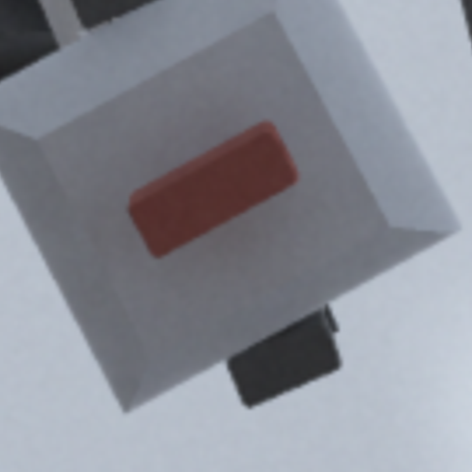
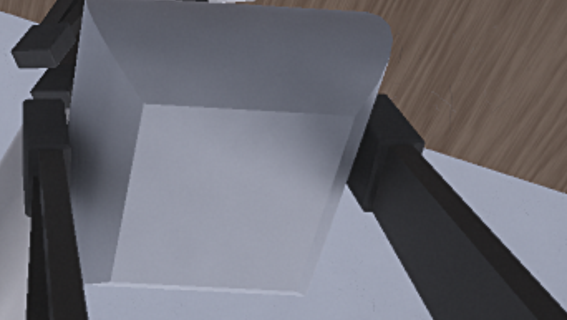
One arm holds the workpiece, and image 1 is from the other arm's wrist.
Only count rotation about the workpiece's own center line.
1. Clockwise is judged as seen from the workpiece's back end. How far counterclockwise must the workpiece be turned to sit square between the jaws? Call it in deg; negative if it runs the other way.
5.0

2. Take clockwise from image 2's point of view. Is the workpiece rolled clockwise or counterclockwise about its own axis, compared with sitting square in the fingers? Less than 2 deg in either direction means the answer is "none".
Clockwise

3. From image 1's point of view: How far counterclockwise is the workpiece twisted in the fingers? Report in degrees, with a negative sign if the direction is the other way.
5.0

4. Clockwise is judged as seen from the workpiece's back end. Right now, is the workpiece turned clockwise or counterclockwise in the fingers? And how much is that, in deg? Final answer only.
Clockwise, 5.0 deg
